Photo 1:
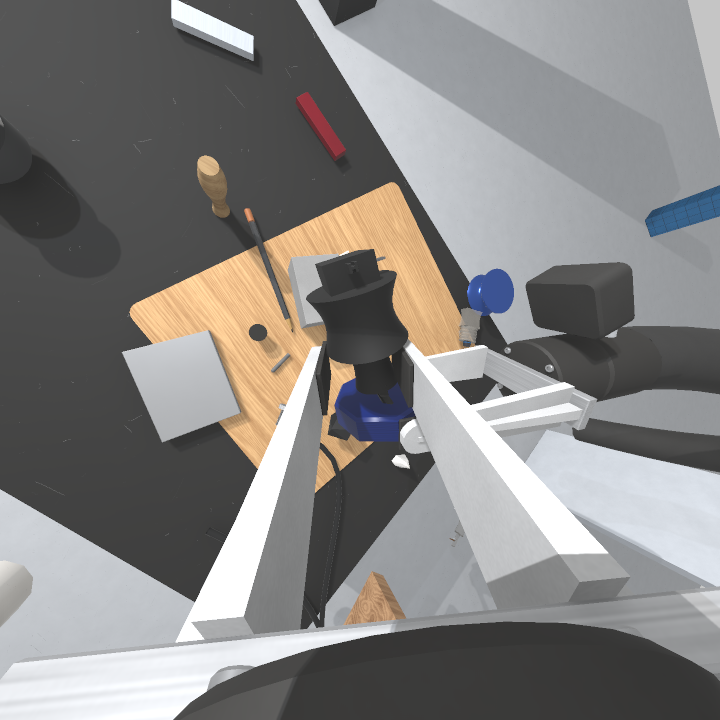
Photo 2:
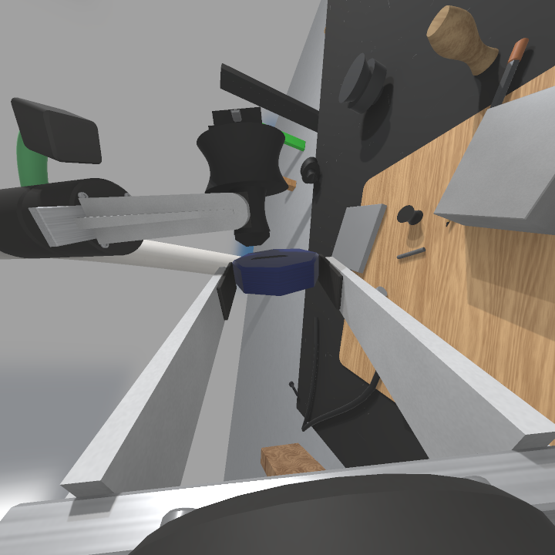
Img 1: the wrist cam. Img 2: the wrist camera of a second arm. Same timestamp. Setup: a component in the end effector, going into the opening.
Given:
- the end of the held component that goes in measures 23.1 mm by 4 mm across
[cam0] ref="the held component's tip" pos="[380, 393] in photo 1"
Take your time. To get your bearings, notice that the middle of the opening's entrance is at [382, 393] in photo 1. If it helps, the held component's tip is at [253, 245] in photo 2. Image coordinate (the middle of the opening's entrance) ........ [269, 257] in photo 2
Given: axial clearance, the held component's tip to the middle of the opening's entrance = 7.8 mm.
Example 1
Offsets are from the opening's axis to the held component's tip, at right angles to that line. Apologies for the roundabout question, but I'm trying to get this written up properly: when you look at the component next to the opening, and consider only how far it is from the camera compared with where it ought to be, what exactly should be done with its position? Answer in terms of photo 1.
Move it farther from the camera
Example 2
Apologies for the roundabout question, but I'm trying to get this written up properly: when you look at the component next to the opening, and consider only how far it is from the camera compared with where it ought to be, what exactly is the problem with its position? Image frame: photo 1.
It's too close to the camera
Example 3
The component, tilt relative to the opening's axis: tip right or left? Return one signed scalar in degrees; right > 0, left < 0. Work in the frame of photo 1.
7
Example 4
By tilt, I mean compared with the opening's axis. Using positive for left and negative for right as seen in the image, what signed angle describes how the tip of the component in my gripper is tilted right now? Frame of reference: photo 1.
-7°
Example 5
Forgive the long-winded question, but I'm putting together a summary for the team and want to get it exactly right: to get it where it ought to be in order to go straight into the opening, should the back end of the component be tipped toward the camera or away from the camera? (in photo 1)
Away
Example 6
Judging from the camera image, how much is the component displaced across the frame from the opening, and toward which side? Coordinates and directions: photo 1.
1.0 mm toward the left
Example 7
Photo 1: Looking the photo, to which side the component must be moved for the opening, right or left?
Right
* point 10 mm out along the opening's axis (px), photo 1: [380, 380]
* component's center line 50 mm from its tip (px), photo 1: [356, 309]
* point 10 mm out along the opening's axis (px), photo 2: [268, 242]
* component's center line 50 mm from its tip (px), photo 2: [244, 165]
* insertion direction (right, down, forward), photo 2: [0.08, 0.94, 0.33]
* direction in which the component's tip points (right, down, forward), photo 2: [0.10, 0.97, 0.20]
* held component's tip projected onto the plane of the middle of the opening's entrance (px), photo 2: [255, 257]
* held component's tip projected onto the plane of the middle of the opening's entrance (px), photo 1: [381, 404]
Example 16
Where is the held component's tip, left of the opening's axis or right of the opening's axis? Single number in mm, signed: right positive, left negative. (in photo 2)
-9.7
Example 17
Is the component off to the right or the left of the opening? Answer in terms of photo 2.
It's off to the left.
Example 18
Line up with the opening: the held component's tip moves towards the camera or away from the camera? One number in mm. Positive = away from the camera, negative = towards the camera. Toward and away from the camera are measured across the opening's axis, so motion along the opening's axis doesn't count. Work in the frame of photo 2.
-4.2
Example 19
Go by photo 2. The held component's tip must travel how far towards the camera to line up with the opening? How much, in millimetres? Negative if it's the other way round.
4.2
